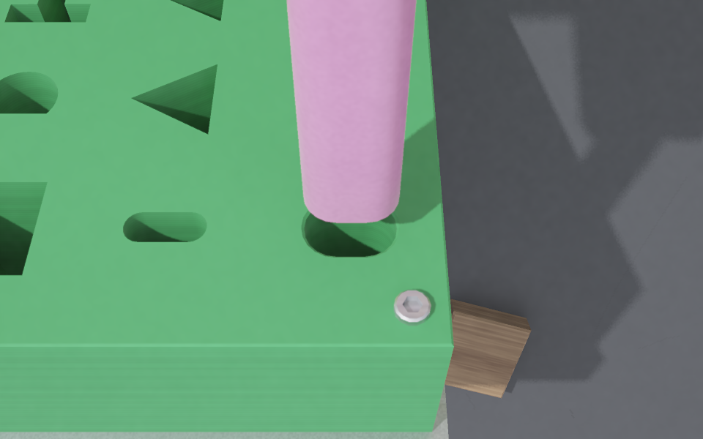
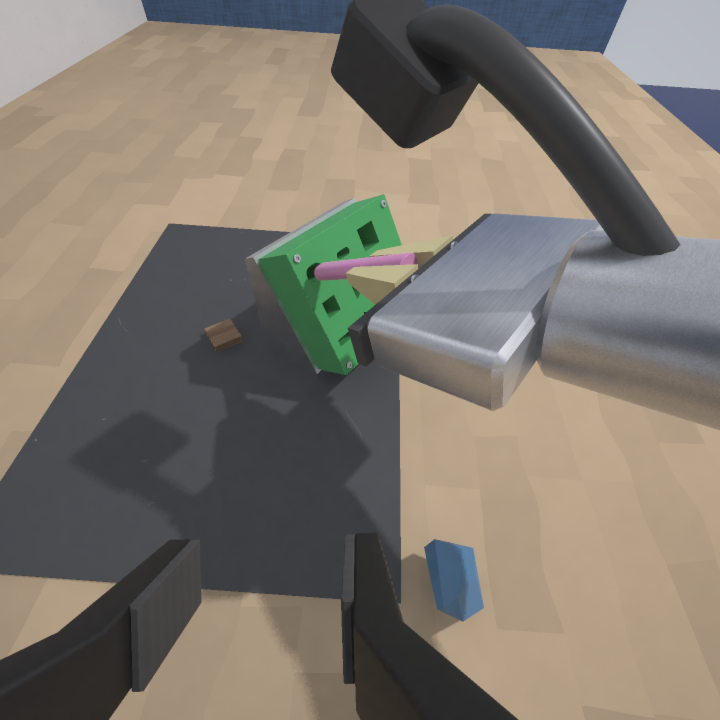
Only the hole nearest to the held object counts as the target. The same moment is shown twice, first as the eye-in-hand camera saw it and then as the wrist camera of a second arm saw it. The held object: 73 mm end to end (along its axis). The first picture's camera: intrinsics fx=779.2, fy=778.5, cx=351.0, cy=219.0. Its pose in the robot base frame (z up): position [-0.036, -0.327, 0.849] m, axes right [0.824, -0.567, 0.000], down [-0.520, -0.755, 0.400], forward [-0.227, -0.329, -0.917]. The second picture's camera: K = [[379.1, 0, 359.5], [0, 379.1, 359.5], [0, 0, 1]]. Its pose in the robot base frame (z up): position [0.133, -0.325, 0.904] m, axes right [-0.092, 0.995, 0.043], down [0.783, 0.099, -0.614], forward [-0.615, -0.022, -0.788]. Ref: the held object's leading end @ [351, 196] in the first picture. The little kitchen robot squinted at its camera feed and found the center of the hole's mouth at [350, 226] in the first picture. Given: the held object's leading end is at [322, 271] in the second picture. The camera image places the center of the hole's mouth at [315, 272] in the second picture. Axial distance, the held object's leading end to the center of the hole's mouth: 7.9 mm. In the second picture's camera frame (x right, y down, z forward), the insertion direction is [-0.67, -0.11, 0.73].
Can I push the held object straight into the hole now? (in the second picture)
Yes. It's lined up and straight, so slide it straight in.
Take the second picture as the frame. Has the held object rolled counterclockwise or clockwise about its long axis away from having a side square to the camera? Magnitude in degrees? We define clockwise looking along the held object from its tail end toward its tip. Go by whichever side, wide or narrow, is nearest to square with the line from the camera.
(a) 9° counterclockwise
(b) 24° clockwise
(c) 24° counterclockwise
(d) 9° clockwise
c
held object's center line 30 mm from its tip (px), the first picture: [351, 35]
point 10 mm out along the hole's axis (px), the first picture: [350, 187]
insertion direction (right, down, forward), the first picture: [0.00, 0.56, 0.83]
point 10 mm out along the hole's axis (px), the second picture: [324, 271]
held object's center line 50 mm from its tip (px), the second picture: [377, 267]
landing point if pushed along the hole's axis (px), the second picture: [315, 272]
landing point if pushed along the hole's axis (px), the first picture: [351, 227]
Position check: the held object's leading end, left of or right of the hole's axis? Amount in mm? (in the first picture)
right, 0.2 mm
